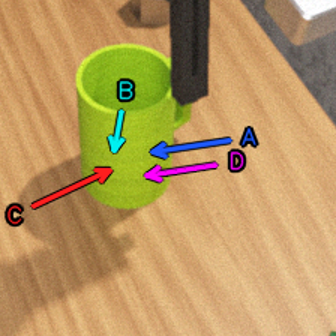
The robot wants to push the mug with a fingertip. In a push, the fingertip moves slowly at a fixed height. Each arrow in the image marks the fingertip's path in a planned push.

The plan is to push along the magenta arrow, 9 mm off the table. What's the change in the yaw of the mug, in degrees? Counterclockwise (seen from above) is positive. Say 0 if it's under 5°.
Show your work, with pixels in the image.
The push goes from (215, 165) to (147, 175).
In the image, it goes mostly left.
The center of mass is at (132, 129). Projected to the push's height, it's at (132, 161).
The push's line passes below the center of mass.
Pushing left, below the center of mass, turns it clockwise.
Answer: -19
